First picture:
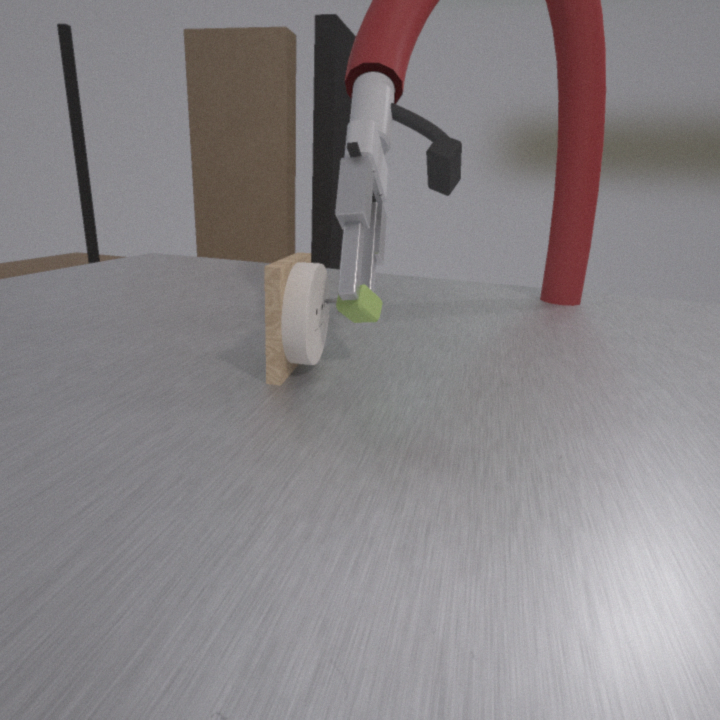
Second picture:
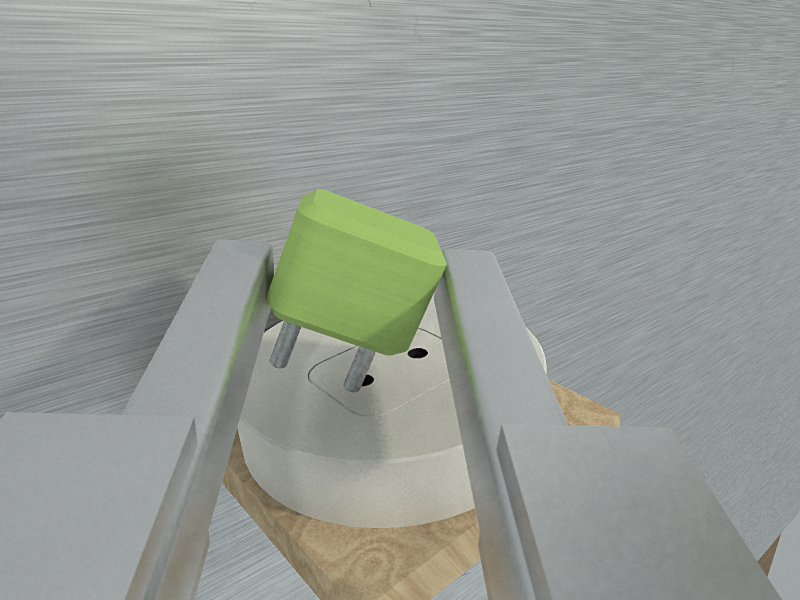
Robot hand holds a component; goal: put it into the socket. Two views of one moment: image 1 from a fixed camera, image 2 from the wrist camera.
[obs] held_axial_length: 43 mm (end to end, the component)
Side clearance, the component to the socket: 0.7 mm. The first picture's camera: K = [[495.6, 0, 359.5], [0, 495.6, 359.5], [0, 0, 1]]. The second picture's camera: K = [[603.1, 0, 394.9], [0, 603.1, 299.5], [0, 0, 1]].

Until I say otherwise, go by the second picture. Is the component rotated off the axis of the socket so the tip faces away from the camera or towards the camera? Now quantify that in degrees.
towards, 2 deg

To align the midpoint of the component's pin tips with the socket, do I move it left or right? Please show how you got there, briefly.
Tip at (314, 376), socket at (391, 366)
Gap along the axis ≈ 6.4 mm
Pushed straight in, it lands at (317, 398)
Its miss has a component of 76.6 px left
Scale that way ≈ 3.86 px/mm
Offset = 76.6 / 3.86 = 19.8 mm
=> right

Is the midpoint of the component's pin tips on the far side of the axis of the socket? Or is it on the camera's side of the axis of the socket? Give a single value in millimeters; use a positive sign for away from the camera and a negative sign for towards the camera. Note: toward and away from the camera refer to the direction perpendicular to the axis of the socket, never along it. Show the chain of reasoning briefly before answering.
The second picture: tip at (314, 376), socket at (391, 366)
The first picture: tip at (332, 305), socket at (319, 309)
Let g be the gap along the axis, d the offset away from the second picture's camera, and s the offset to the right in the second picture
s ≈ -19.9 mm
In the second picture it looks -0.9 mm out along the axis: 0.85 g + 0.53 d + 0.04 s = -0.9
In the first picture it looks -3.8 mm across the axis (down is positive): 0.95 d - 0.32 s = -3.8
Solving: g = 6.6 mm, d = -10.7 mm
=> -10.7

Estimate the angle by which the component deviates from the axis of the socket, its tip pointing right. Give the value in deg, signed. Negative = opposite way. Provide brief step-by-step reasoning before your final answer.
Tip at (314, 376)
30 mm back along its center line: (357, 268)
If it were straight, that would be at (297, 264)
The difference has a component of 58.7 px right
At about 4.42 px/mm, that's 58.7 / 4.42 = 13.3 mm
Its back end leans asin(13.3 / 30) = 26° that way, so its tip points left
=> -26

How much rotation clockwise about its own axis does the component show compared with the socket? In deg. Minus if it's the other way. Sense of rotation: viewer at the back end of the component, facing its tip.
37

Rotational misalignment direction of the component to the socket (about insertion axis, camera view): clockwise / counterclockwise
clockwise
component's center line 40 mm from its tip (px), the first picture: (370, 303)
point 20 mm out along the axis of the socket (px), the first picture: (342, 311)
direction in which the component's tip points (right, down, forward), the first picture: [-0.83, -0.01, 0.56]
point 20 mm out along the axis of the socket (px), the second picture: (385, 299)
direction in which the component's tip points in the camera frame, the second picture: [-0.37, 0.87, 0.32]
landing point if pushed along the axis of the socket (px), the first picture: (325, 305)

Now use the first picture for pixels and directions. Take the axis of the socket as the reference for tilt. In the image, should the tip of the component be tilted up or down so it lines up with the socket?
up

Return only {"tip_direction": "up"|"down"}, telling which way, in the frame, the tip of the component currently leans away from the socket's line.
{"tip_direction": "down"}
